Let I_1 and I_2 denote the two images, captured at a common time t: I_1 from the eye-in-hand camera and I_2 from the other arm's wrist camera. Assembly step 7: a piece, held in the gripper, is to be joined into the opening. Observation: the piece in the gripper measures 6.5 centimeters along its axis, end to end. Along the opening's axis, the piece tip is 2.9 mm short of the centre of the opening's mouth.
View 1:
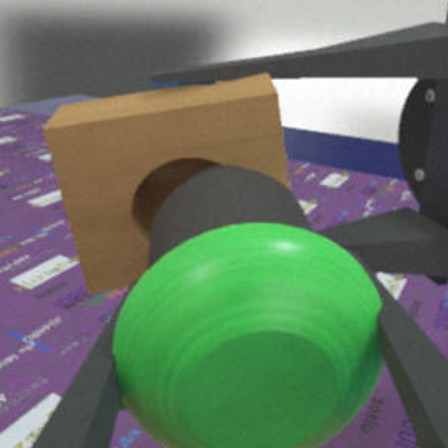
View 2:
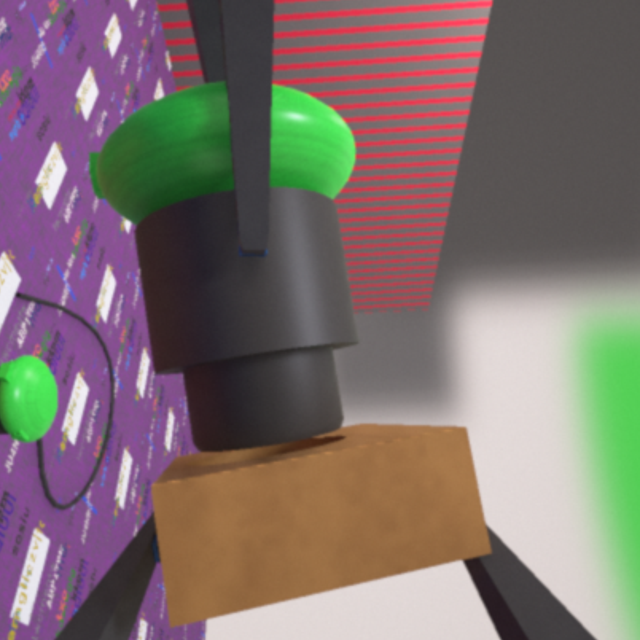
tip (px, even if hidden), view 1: [223, 212]
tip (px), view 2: [270, 437]
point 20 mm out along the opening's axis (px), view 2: [252, 357]
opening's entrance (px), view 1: [191, 212]

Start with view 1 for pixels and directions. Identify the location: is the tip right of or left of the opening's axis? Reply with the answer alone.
right

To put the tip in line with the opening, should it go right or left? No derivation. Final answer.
left

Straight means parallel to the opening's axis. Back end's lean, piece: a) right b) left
a

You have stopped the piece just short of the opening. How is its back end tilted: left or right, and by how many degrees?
Right, 3°

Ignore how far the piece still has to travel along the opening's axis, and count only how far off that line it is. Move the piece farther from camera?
Yes

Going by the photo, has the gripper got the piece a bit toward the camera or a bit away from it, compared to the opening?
A bit toward the camera, 1.1 mm.

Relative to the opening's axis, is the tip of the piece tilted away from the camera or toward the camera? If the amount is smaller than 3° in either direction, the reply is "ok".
ok
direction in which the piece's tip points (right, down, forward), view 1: [-0.11, -0.30, 0.95]
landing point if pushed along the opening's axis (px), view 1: [223, 207]
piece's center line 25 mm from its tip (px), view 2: [251, 313]
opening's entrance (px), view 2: [267, 449]
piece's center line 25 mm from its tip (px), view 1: [234, 262]
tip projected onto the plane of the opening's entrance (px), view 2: [272, 452]
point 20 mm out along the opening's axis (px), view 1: [191, 251]

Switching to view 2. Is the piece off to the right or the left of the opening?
It's off to the right.

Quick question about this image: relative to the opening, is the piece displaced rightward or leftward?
It's displaced rightward.
